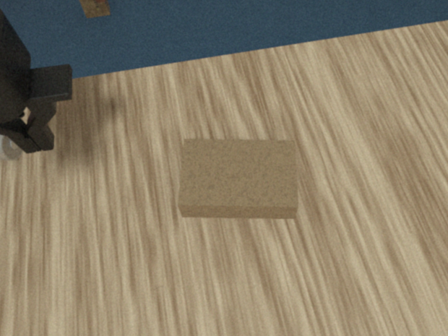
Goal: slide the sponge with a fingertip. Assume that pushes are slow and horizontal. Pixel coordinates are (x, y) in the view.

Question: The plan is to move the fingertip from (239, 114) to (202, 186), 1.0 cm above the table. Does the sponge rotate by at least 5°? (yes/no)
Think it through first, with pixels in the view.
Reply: In the view, it goes mostly down.
The center of mass is at (238, 178).
The push's line passes left of the center of mass.
Pushing down, left of the center of mass, turns it counterclockwise.
Answer: yes
